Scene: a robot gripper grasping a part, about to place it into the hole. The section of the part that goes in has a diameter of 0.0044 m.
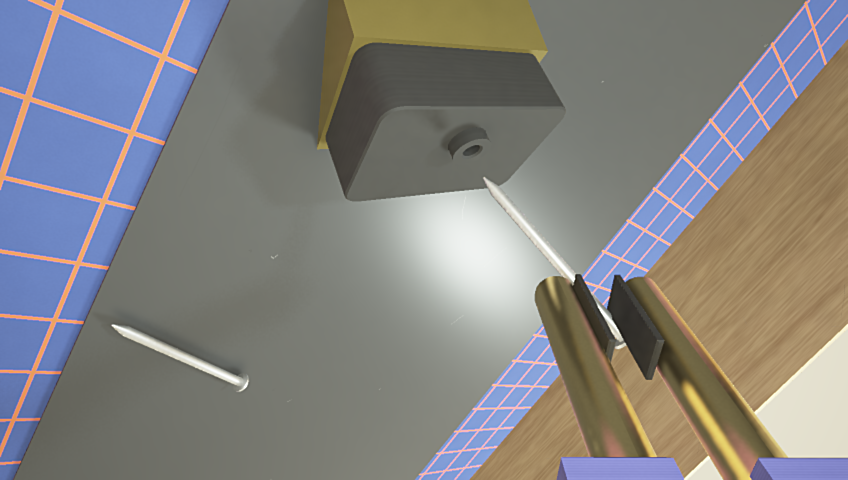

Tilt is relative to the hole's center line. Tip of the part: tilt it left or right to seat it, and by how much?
Right by 16°

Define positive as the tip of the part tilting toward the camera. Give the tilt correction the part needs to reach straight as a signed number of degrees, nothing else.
-19

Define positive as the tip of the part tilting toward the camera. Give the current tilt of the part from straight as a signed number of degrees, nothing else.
19

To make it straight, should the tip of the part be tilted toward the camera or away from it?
The tip should be tilted 19° away from the camera.
